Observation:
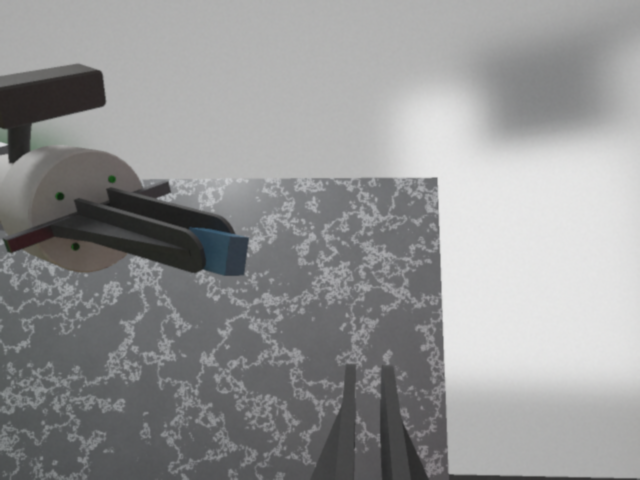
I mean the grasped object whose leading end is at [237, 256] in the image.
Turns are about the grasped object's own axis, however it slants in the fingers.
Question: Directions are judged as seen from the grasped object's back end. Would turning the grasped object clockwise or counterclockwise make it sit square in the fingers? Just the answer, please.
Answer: Clockwise
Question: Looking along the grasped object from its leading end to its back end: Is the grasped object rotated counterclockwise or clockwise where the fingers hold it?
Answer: Clockwise
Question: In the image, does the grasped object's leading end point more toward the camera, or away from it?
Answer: Toward
